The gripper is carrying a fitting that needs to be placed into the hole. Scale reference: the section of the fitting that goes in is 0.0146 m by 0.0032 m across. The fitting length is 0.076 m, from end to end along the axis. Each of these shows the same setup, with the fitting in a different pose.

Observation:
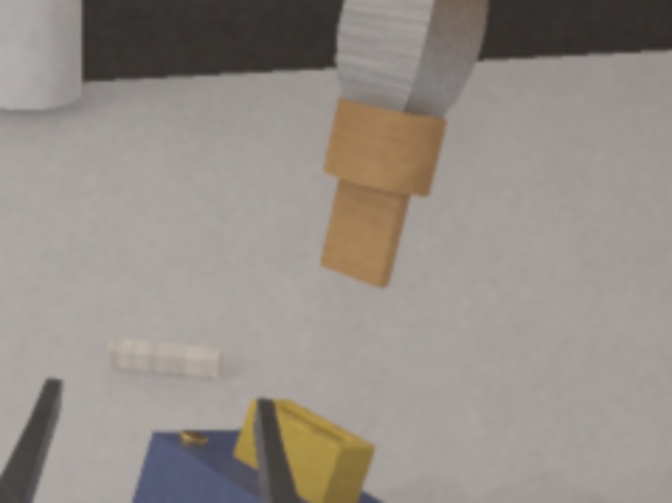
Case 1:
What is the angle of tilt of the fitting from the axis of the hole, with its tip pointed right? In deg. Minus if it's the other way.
5

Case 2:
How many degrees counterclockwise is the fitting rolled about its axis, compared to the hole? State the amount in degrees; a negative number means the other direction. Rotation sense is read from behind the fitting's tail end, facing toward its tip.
-3

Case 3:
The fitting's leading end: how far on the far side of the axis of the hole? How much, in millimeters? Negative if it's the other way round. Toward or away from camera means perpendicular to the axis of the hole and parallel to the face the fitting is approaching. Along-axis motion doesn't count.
-6.6

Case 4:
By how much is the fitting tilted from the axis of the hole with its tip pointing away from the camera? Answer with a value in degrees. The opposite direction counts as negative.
3

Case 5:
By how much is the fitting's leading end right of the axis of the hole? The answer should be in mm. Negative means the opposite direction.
-1.4
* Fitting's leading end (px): (353, 276)
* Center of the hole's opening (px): (313, 421)
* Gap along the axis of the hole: 29.0 mm

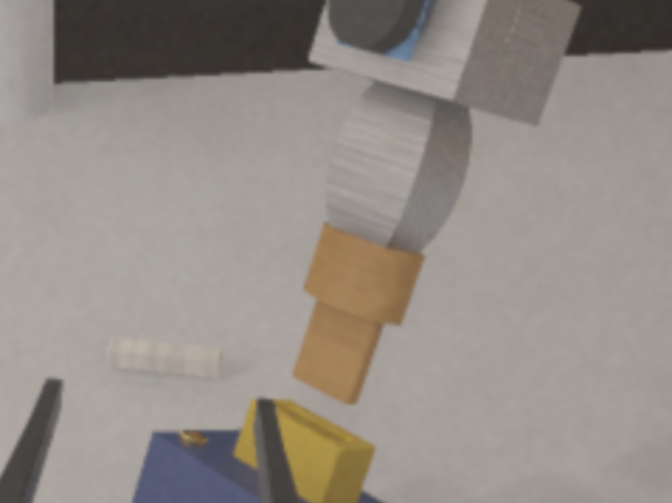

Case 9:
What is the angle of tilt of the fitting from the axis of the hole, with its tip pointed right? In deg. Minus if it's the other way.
0

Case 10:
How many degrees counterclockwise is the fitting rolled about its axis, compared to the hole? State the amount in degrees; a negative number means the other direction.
0

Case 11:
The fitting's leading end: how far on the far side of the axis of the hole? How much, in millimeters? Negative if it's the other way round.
0.0

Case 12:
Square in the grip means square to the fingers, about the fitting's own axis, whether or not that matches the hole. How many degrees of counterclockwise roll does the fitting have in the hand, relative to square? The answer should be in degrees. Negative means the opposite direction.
0

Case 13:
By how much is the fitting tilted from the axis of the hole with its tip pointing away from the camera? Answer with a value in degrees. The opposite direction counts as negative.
0

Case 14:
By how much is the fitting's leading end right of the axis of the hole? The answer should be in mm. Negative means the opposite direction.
0.0
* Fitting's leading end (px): (323, 390)
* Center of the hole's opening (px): (313, 421)
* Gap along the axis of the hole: 6.3 mm

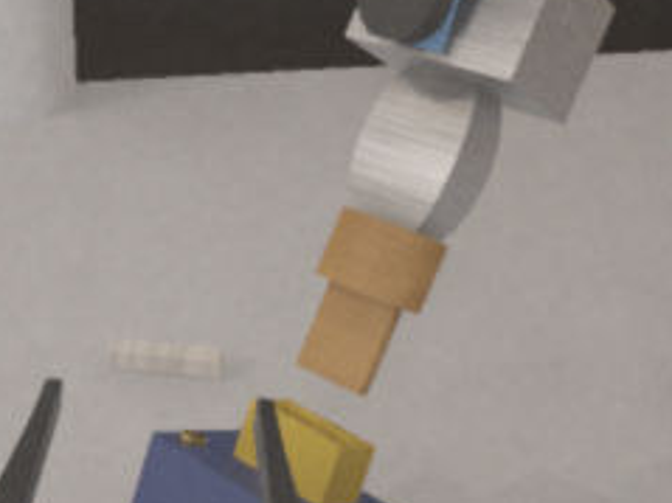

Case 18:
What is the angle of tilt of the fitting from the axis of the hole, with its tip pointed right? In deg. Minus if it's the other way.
-4

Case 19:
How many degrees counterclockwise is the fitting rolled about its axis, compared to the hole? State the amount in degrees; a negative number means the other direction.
7

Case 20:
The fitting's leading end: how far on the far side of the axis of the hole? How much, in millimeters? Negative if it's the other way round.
-7.7

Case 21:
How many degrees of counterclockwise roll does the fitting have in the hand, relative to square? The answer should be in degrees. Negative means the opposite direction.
7

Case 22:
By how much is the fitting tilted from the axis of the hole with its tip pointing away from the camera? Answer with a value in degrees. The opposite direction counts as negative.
-6
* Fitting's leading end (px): (330, 380)
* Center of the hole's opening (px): (313, 421)
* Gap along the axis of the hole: 10.3 mm

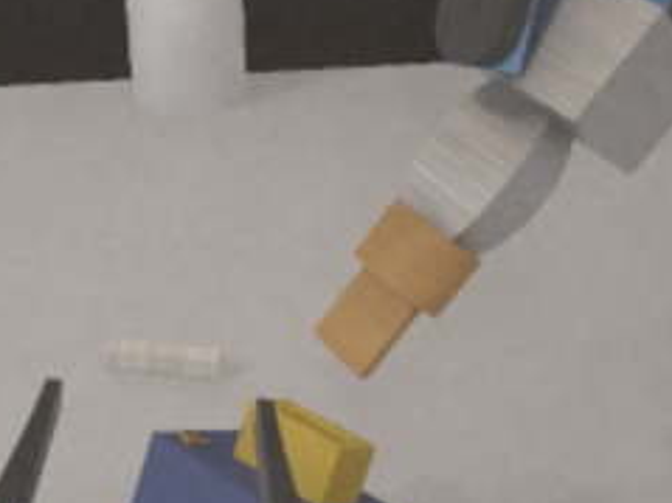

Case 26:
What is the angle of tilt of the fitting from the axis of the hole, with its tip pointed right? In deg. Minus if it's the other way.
-19

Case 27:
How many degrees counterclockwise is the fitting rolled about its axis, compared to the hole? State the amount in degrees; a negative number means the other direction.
0

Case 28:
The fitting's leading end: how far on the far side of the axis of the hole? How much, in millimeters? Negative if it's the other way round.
3.1

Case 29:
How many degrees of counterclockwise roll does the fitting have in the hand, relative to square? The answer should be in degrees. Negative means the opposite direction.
8

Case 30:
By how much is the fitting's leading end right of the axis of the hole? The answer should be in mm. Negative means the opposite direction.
0.6
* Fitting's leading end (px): (338, 355)
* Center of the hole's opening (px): (313, 421)
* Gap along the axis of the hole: 12.7 mm

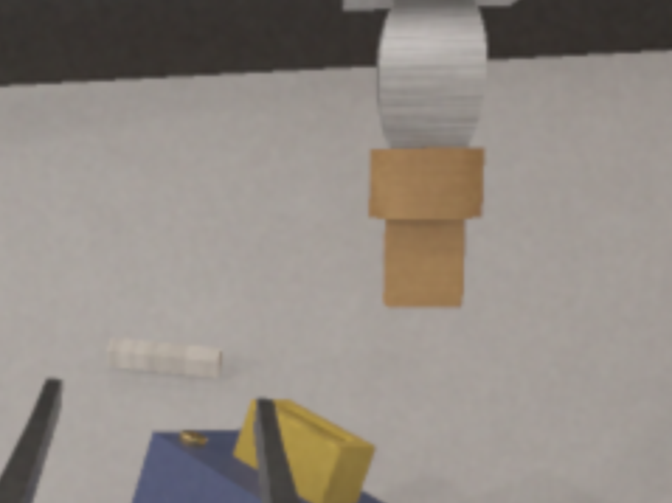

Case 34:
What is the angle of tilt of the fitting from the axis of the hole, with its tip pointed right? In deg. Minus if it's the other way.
17

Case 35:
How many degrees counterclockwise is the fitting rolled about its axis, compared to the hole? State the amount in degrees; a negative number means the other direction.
39

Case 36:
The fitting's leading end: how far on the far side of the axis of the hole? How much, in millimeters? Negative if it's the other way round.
11.3

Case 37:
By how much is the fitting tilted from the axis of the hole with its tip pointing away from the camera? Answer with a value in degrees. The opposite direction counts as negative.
-1

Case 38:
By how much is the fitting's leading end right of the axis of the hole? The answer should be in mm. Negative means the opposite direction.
12.2
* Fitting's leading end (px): (422, 306)
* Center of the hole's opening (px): (313, 421)
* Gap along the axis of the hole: 25.1 mm

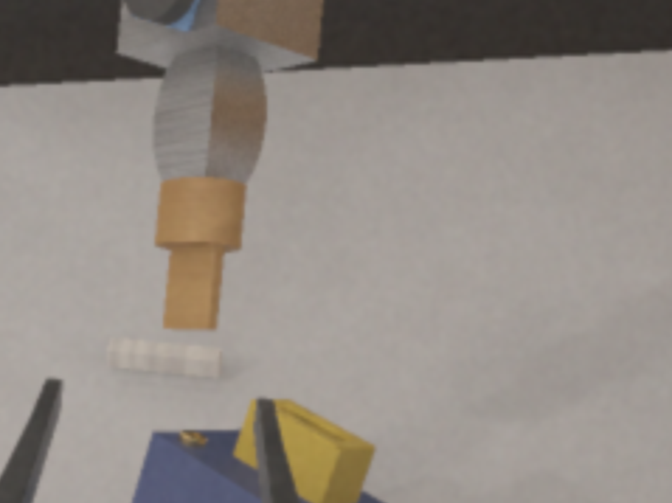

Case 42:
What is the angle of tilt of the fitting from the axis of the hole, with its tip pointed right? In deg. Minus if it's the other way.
12

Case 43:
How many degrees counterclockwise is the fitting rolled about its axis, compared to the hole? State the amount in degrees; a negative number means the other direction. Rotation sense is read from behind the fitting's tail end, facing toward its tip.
-7

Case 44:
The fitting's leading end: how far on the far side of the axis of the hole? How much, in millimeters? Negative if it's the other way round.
17.8

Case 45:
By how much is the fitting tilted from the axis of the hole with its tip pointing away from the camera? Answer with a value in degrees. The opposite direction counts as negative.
-15

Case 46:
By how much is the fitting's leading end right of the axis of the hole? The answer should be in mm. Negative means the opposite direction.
-28.1
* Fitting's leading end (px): (189, 329)
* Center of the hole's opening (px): (313, 421)
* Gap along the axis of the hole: 5.8 mm
